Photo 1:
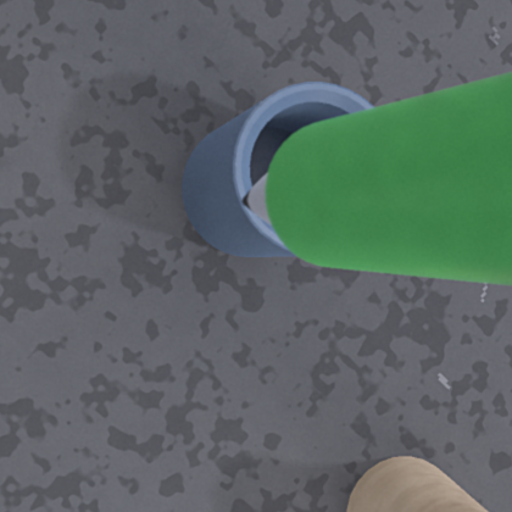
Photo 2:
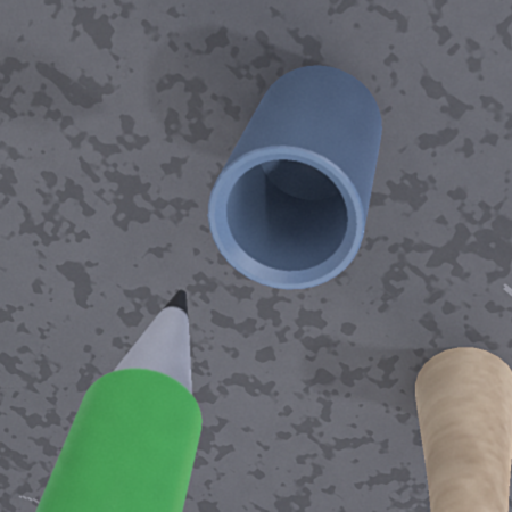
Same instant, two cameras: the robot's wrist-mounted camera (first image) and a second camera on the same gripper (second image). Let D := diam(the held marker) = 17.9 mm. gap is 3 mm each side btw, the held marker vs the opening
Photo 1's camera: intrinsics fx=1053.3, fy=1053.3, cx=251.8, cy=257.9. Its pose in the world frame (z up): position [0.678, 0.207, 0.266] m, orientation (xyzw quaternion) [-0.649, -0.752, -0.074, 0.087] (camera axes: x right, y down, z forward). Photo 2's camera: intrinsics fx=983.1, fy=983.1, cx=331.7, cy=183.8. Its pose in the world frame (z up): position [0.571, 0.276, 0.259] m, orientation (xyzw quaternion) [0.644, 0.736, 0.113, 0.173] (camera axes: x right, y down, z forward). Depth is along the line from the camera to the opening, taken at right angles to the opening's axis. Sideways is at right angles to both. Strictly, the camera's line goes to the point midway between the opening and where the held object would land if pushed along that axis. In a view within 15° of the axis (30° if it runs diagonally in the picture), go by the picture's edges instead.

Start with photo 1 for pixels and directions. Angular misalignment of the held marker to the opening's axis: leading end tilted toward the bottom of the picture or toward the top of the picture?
up
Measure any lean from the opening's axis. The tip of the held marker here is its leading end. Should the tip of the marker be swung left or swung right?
It should be swung right.
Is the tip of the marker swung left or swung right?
It's swung left.
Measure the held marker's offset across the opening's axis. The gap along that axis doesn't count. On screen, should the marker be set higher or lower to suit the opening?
higher
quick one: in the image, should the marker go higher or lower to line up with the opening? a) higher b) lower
a
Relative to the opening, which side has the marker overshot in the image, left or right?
Left
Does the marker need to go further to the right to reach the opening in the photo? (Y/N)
Y
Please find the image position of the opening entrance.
(318, 168)
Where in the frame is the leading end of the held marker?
(247, 200)
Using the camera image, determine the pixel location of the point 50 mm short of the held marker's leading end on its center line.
(384, 190)
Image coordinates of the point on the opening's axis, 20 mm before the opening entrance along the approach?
(355, 157)
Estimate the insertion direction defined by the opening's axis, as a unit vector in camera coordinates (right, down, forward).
[-0.23, 0.00, 0.97]
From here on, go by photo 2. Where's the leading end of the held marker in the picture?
(181, 293)
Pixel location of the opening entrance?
(285, 220)
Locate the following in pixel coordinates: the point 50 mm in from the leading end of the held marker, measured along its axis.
(119, 486)
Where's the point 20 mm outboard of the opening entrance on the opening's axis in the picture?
(267, 269)
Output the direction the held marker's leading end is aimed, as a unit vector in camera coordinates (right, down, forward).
[0.03, -0.42, 0.91]
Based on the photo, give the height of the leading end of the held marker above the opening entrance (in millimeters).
17.3 mm
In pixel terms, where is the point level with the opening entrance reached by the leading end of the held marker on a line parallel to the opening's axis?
(203, 250)
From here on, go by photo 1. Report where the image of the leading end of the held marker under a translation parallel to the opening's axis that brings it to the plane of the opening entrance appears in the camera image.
(224, 206)
